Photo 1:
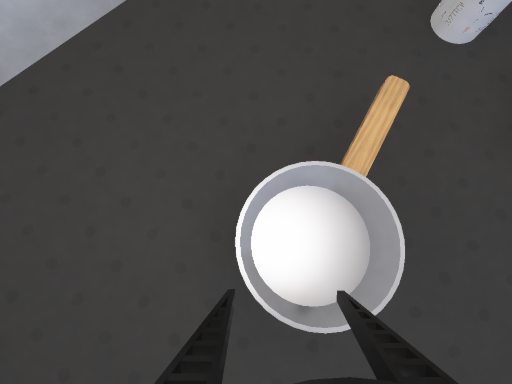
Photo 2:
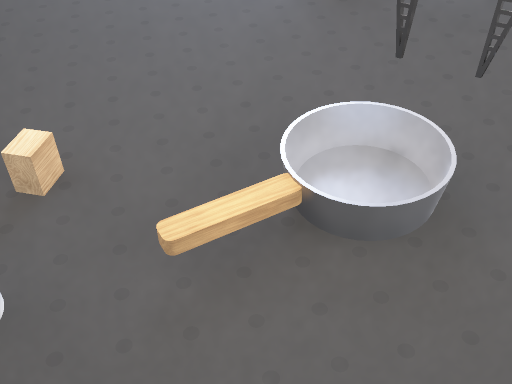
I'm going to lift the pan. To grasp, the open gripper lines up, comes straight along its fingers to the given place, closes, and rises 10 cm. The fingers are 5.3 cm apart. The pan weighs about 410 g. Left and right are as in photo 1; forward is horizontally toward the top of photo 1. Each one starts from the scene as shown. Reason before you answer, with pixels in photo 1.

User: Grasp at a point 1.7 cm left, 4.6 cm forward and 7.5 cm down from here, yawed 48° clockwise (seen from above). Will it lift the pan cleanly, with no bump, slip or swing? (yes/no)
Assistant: Open fingertips: (234, 200) and (276, 247)
Their height above the table: 2.8 cm
Way in: clear.
The fingers overlap it by 1.4 cm from their tips.
Width at the pads: 0.9 cm
Once gripped, the pads press on it about 20° from head-on.
Weight: about 410 g
Center of mass: (317, 234)
That's more twist than the pads can resist.
Answer: no

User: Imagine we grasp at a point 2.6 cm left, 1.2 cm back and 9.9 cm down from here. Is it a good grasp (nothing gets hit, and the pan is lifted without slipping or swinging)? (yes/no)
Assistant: Open fingertips: (215, 292) and (275, 293)
Their height above the table: 0.5 cm
Way in: a finger hits the pan at (283, 321).
Answer: no
